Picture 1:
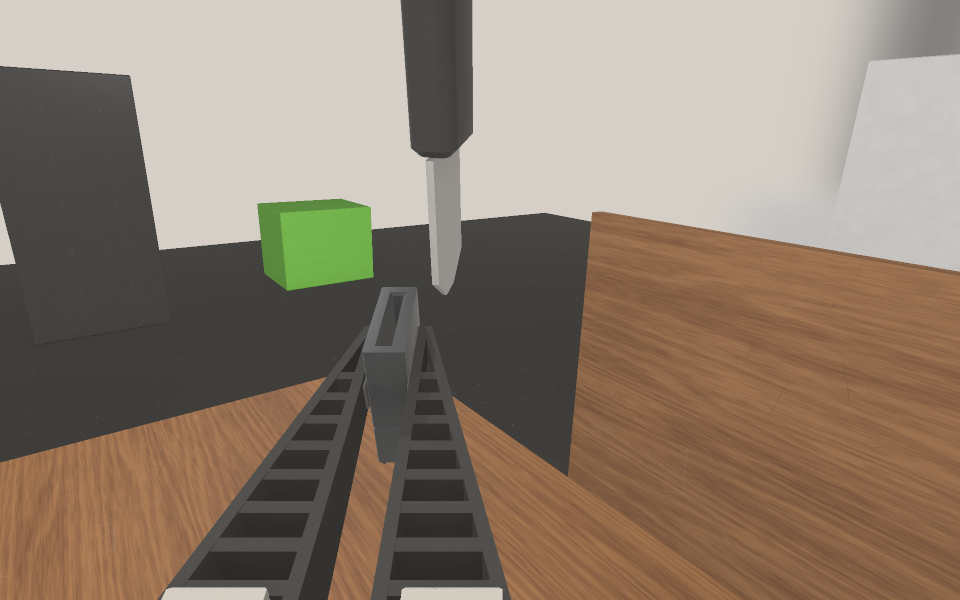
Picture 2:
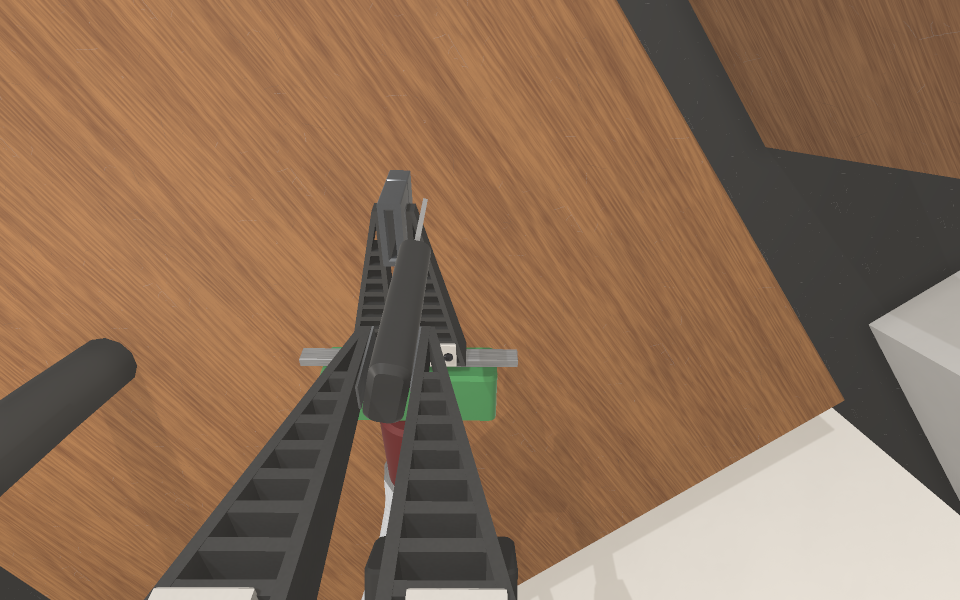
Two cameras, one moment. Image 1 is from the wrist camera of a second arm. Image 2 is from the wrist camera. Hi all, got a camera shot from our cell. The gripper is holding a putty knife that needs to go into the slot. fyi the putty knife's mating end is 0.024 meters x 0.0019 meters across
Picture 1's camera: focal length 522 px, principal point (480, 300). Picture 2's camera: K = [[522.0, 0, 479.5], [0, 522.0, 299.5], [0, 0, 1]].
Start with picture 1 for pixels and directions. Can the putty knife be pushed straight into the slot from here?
Not yet. Twist the putty knife 13° counterclockwise, as seen from its back end. Move the putty knife 16.7 mm left and 9.8 mm closer to the camera. Then guide it straight in.
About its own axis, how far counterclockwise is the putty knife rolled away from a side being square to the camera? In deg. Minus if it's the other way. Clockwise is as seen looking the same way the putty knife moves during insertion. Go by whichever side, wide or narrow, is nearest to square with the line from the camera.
-17
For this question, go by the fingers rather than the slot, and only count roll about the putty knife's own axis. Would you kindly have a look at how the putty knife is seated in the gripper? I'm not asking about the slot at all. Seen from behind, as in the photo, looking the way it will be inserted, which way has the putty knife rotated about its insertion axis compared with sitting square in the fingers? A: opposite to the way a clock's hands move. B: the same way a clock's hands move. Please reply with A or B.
B
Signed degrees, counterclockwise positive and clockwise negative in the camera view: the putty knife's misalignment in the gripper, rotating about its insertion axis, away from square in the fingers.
-13°
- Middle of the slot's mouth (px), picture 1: (392, 316)
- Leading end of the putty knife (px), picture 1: (448, 288)
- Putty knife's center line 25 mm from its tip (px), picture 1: (445, 209)
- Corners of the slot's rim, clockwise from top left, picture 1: (392, 293), (403, 293), (391, 343), (378, 343)
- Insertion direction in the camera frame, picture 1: [0.00, 0.85, 0.53]
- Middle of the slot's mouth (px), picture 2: (391, 236)
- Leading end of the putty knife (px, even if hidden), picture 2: (422, 215)
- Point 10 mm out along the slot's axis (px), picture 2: (388, 246)
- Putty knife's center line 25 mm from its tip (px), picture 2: (417, 242)
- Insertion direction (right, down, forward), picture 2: [0.00, -0.57, 0.82]
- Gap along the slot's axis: 2.2 mm
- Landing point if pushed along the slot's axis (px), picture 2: (422, 213)
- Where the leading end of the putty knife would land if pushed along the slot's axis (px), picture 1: (448, 294)
